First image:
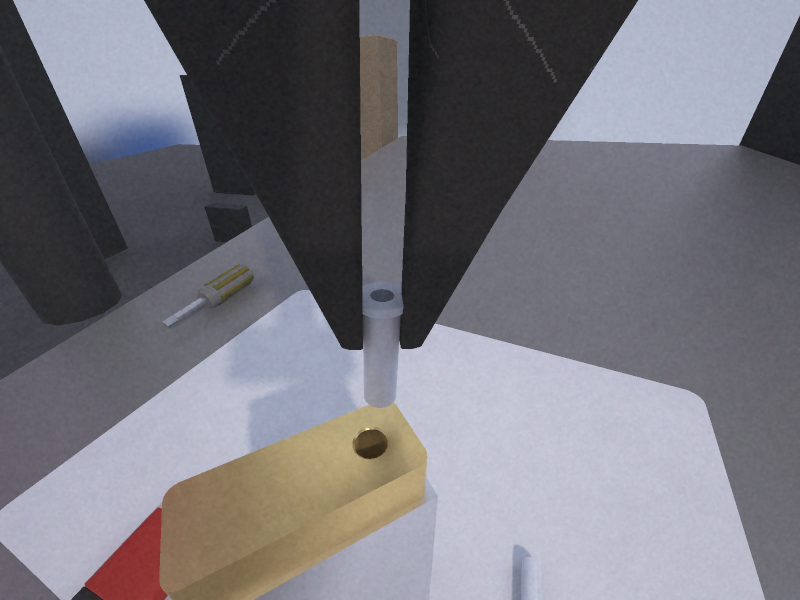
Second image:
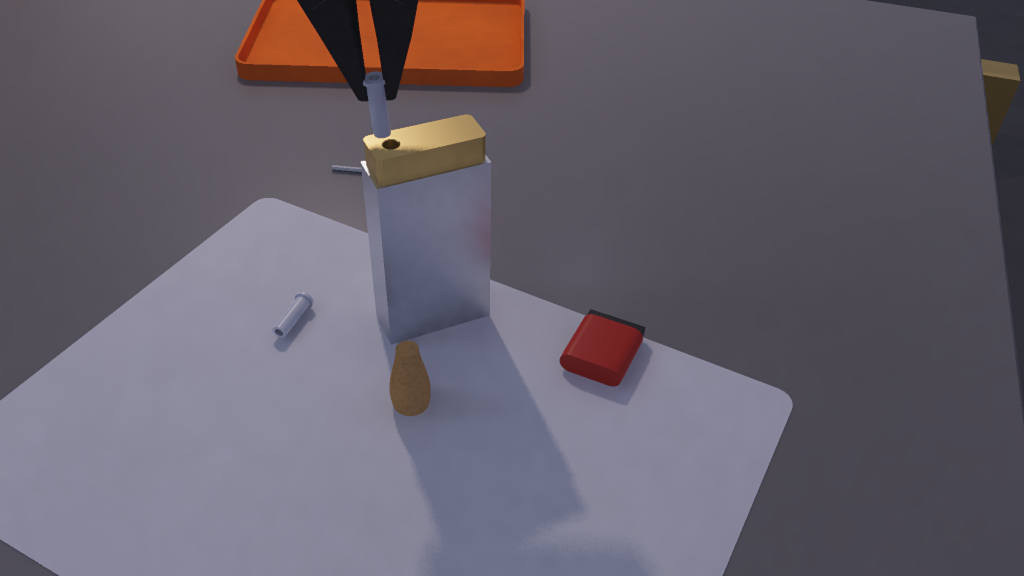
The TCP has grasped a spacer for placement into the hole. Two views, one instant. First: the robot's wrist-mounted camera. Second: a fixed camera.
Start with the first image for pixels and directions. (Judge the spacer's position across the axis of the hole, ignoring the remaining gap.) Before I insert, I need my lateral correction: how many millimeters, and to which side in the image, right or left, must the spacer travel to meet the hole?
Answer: 3.1 mm, left

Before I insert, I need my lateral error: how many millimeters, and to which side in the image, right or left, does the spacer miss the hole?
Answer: 3.1 mm, right

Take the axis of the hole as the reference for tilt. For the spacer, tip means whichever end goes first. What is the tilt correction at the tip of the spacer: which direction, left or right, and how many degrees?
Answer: Right, 3°

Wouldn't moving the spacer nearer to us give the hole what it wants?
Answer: Yes
